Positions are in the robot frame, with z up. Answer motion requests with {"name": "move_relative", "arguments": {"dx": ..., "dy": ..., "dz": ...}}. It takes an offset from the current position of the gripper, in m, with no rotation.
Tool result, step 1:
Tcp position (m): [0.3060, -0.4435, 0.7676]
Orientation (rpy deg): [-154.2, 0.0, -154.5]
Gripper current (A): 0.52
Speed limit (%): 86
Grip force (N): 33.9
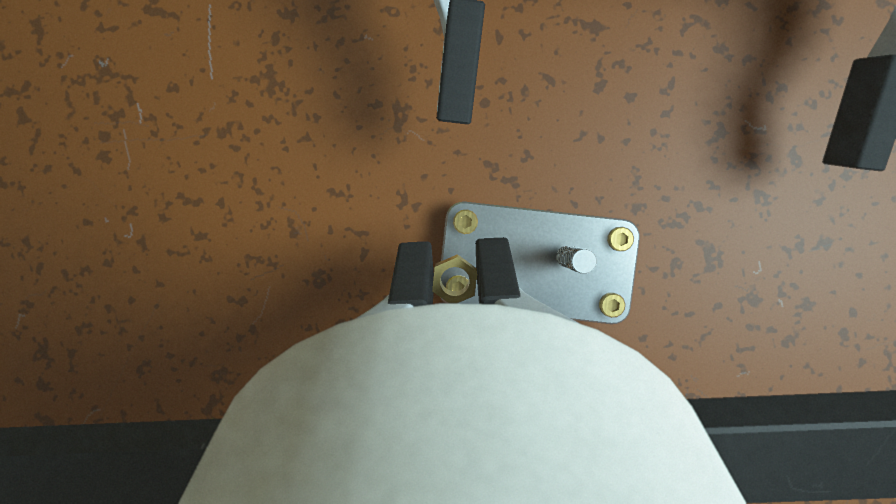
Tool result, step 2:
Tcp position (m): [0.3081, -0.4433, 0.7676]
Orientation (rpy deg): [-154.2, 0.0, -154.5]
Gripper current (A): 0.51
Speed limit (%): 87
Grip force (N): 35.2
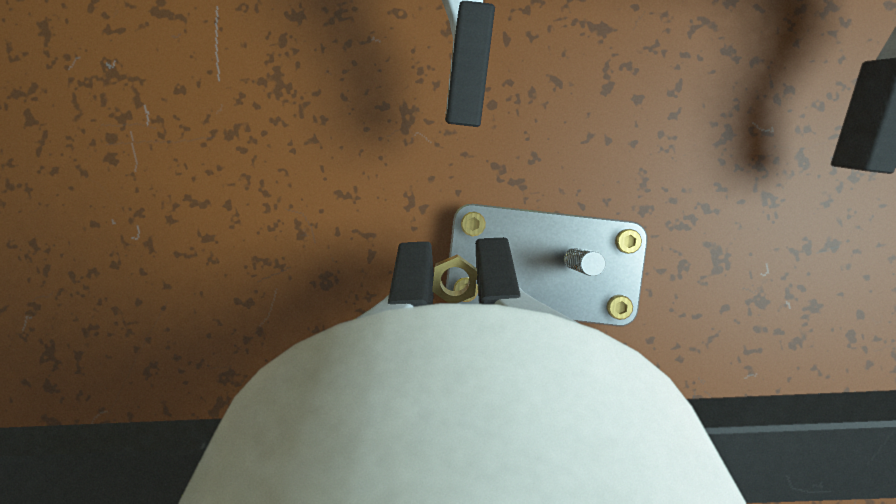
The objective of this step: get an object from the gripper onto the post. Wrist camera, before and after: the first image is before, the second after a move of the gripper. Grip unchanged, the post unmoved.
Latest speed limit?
87%
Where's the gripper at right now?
[0.3081, -0.4433, 0.7676]
